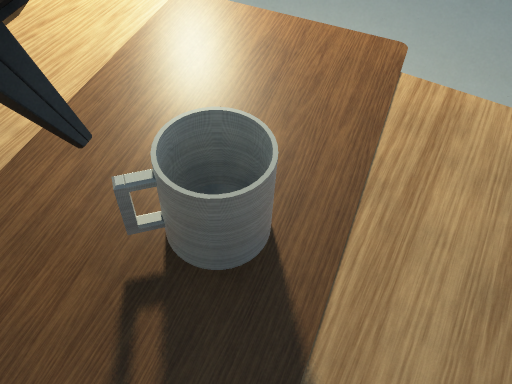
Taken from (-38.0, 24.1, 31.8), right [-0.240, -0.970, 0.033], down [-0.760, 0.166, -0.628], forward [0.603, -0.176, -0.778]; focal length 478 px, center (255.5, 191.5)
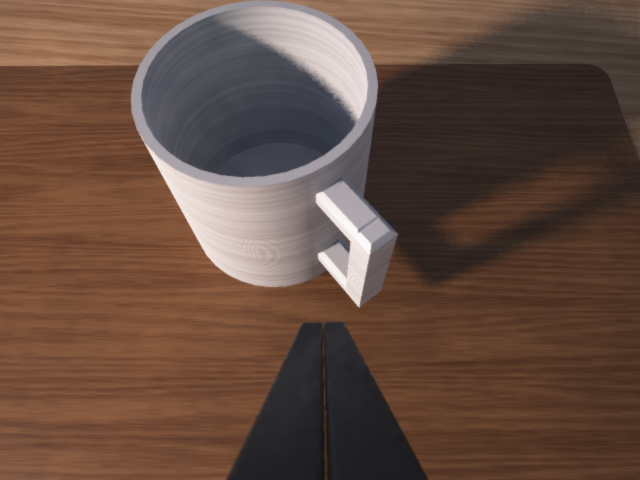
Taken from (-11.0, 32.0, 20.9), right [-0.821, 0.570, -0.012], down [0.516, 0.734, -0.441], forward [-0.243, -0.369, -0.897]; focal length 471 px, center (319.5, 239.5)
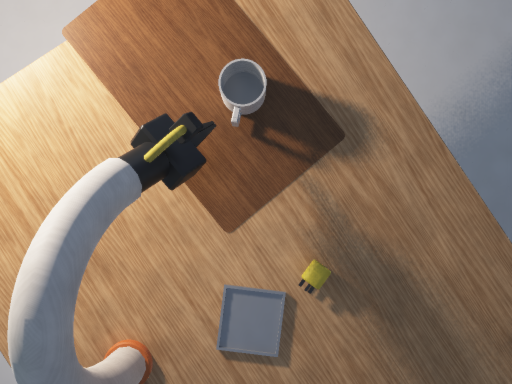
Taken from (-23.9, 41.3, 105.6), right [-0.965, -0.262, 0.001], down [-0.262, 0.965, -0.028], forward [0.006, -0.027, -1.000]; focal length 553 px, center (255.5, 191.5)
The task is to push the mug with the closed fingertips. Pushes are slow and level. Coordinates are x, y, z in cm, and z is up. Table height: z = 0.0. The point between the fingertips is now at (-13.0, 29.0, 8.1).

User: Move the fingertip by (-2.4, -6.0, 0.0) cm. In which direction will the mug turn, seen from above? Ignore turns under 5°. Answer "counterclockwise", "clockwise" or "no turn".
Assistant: no turn

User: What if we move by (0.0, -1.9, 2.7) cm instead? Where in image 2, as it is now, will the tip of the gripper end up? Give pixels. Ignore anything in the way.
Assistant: (277, 237)

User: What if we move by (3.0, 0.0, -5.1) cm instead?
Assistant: (255, 416)

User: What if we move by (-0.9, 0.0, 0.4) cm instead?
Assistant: (348, 308)

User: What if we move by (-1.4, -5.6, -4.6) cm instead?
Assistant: (273, 231)

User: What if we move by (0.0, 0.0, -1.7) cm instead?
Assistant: (323, 344)
